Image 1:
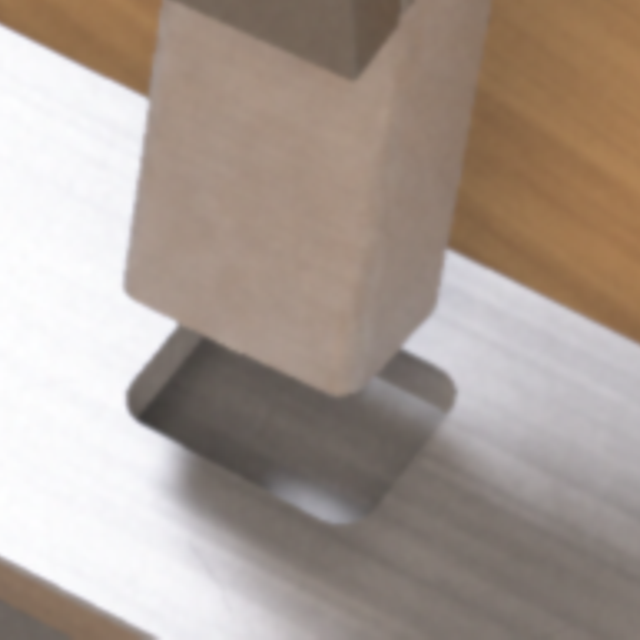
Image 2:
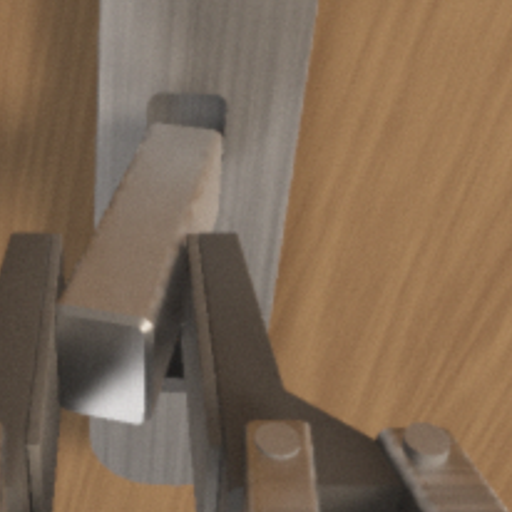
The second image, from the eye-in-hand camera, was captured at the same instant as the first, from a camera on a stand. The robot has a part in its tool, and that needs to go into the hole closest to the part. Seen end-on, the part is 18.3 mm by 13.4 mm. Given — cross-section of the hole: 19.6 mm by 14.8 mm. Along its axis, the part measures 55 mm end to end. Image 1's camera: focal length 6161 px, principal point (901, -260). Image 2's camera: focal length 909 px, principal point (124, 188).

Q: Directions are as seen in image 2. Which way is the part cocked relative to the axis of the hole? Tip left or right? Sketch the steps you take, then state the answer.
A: Tip at (184, 169)
50 mm back along its center line: (110, 346)
If it were straight, that would be at (205, 354)
The difference has a component of 93.3 px left
At about 7.48 px/mm, that's 93.3 / 7.48 = 12.5 mm
Its tail end leans asin(12.5 / 50) = 14° that way, so its tip points right
Answer: Right
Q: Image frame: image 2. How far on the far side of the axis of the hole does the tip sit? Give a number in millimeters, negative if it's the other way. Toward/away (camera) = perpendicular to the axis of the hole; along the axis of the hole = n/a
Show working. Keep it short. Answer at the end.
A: Image 2: tip at (184, 169), hole at (184, 141)
Image 1: tip at (278, 304), hole at (290, 396)
Let g be the gap along the axis, d the offset away from image 2's camera, and s the offset to the right in image 2
s ≈ -0.7 mm
In image 2 it looks 5.1 mm out along the axis: 0.47 g + 0.88 d = 5.1
In image 1 it looks -0.8 mm across the axis (right is positive): -0.92 d - 0.4 s = -0.8
Solving: g = 8.7 mm, d = 1.2 mm
Answer: 1.2
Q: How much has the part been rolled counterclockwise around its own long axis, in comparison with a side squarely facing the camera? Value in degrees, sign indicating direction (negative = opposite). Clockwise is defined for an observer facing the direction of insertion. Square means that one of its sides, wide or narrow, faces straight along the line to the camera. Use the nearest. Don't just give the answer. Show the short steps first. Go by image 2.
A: Across its tip, its midline runs from (153, 165) to (216, 173)
Square to the camera, that would run from (154, 157) to (214, 181)
So it's rolled about 18° counterclockwise
Answer: 18
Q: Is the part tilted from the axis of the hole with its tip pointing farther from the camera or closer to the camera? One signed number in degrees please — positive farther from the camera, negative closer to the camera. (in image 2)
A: 2
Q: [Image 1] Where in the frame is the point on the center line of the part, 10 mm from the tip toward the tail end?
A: (297, 188)
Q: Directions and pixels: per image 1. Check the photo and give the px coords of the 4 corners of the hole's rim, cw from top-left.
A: (229, 261), (472, 383), (354, 535), (108, 408)
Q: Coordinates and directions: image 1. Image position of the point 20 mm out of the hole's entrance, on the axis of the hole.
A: (289, 210)
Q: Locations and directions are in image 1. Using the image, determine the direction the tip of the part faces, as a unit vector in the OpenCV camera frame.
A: [-0.18, 0.82, 0.55]
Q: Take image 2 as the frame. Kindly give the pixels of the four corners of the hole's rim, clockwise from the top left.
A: (147, 92), (228, 94), (219, 187), (142, 185)
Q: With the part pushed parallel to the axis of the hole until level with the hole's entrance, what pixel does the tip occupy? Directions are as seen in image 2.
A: (181, 146)
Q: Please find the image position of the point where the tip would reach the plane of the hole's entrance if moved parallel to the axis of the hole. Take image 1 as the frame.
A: (279, 383)
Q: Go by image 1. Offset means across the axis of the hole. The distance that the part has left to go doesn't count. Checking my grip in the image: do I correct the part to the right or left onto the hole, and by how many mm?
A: Right, 0.8 mm
